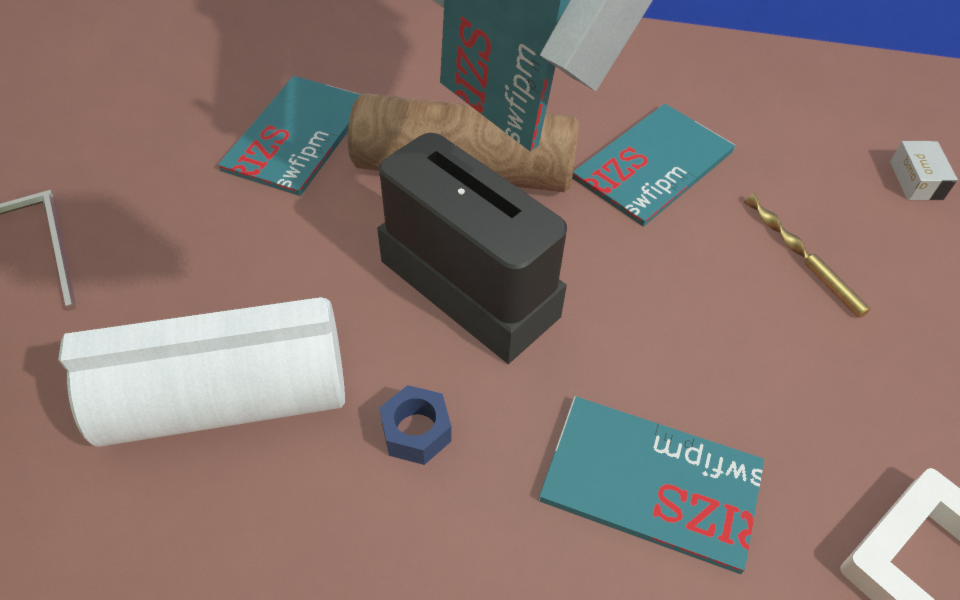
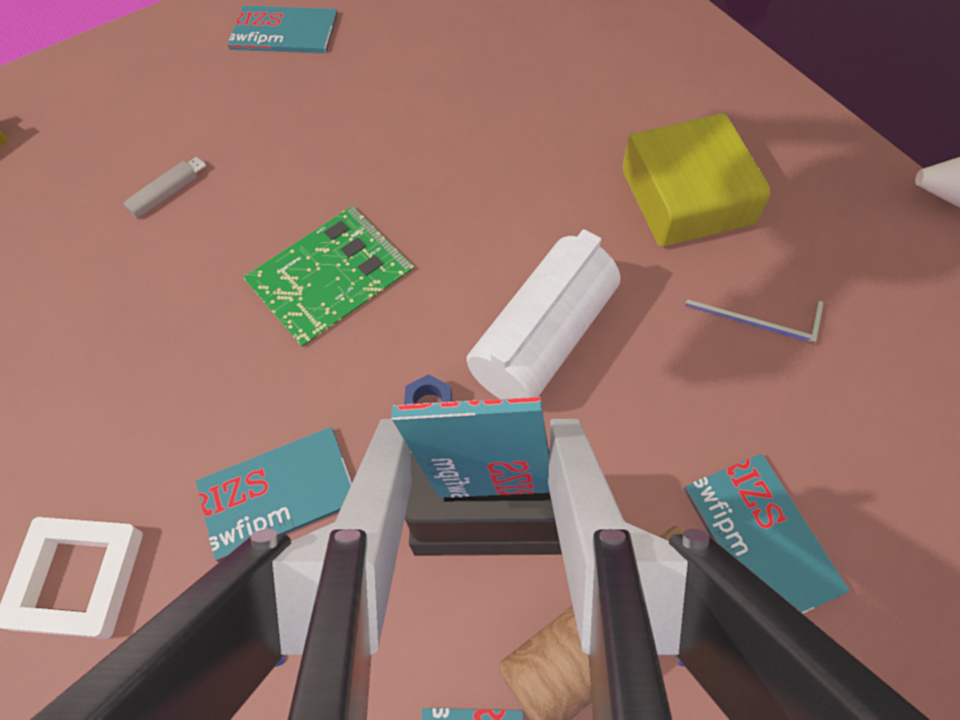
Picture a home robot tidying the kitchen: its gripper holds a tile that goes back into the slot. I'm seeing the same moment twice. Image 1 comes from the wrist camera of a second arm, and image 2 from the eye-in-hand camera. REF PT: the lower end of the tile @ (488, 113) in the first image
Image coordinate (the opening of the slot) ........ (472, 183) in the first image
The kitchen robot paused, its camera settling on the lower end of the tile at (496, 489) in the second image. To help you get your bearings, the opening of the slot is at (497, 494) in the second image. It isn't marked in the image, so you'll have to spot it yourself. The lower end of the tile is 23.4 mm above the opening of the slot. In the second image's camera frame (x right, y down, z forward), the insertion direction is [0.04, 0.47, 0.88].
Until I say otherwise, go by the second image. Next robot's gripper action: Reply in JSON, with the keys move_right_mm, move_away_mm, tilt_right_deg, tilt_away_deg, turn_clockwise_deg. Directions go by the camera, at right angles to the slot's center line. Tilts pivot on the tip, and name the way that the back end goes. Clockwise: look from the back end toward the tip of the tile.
{"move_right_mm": 0.3, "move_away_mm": 5.7, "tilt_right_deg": 6, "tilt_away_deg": -1, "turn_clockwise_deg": 0}
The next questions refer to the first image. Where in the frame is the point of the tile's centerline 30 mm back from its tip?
(499, 26)
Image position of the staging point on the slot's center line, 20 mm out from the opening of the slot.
(473, 132)
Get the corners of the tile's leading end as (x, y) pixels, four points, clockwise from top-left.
(439, 83), (448, 77), (538, 145), (530, 152)
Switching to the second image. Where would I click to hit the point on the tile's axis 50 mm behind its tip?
(470, 422)
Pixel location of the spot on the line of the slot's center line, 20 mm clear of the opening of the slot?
(496, 475)
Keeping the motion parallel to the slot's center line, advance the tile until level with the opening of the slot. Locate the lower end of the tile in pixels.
(497, 511)
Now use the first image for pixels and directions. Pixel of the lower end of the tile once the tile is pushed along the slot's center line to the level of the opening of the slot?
(486, 174)
